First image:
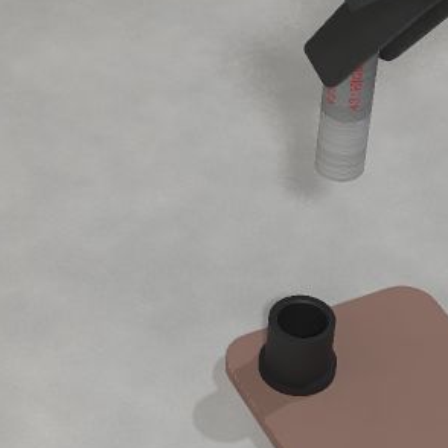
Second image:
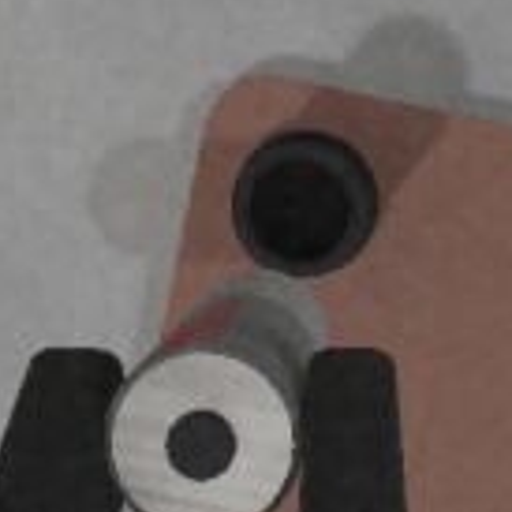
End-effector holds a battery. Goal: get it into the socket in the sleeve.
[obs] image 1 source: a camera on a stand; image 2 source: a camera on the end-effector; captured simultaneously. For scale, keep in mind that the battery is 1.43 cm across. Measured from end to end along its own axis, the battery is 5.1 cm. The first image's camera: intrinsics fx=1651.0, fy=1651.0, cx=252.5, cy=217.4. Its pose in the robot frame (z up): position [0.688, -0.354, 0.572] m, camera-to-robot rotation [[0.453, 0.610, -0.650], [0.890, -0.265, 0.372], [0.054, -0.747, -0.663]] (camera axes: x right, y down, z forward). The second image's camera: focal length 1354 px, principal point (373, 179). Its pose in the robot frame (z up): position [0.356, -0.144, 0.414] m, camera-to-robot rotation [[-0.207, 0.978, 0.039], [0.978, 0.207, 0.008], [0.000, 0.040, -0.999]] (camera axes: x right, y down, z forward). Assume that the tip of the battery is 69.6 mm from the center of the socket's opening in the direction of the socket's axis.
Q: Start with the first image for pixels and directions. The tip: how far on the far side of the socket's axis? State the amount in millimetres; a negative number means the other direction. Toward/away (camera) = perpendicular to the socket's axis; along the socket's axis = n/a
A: -6.7
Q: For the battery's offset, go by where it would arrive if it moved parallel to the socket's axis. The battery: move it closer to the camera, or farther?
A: Farther
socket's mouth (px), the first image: (302, 318)
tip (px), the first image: (339, 166)
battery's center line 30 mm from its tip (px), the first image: (349, 83)
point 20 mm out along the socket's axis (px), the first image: (307, 273)
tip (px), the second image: (260, 334)
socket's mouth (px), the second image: (299, 210)
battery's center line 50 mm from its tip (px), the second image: (202, 443)
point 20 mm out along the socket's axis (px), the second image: (291, 219)
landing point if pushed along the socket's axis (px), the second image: (297, 267)
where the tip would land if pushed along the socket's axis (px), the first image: (319, 335)
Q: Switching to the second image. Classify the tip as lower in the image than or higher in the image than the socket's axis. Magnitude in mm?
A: lower, 9.0 mm
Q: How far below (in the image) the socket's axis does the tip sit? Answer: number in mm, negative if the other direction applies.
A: 9.0
